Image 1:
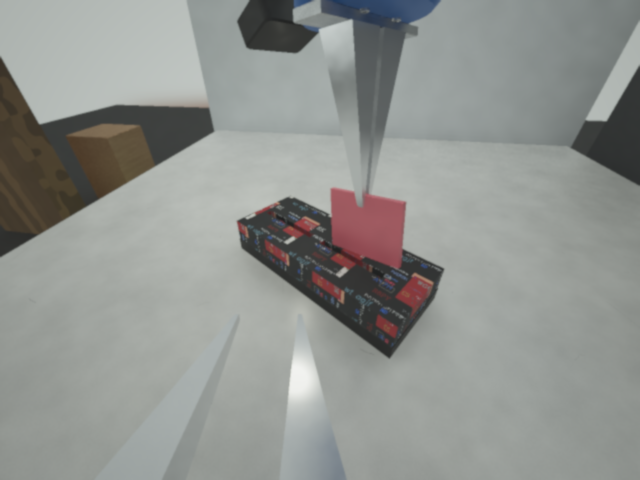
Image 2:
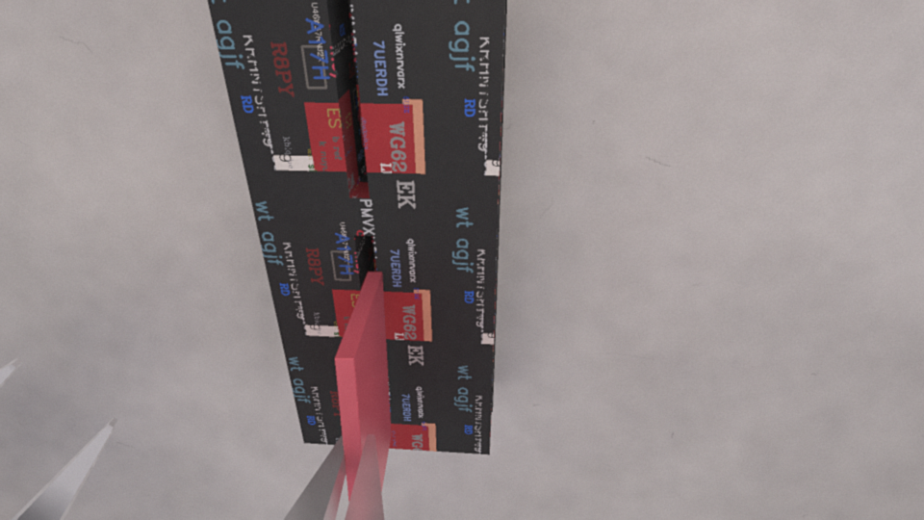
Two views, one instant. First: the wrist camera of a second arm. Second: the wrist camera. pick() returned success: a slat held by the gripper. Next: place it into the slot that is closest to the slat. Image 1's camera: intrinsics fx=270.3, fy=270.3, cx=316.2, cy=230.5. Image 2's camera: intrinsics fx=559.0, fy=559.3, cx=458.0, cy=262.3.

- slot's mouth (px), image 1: [350, 257]
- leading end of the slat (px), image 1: [363, 254]
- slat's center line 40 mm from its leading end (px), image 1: [364, 210]
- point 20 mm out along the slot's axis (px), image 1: [352, 239]
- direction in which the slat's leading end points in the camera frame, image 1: [0.06, 0.90, 0.43]
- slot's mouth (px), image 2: [372, 319]
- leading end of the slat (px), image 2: [380, 358]
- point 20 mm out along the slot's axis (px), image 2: [359, 357]
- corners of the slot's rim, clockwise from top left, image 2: [354, 235], [373, 235], [388, 391], [372, 390]
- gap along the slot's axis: 7.8 mm
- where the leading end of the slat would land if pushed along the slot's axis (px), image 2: [384, 344]
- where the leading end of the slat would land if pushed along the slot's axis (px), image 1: [362, 261]

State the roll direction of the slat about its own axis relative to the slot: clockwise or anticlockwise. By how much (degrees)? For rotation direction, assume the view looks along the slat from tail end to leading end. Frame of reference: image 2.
0°

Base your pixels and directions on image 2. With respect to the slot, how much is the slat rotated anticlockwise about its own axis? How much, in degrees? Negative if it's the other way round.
0

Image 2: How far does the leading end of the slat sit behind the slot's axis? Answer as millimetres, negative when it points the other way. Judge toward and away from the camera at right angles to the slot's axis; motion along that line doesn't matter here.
9.1

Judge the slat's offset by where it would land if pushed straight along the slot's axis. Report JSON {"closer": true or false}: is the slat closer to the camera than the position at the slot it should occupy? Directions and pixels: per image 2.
{"closer": false}

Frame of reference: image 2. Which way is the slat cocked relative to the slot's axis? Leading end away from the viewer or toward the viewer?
away

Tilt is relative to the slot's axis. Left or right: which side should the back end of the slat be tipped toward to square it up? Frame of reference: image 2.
Left

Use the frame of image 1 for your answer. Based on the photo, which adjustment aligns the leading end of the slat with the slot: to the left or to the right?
left

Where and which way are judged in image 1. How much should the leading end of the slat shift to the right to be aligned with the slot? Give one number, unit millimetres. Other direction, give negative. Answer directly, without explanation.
-11.0
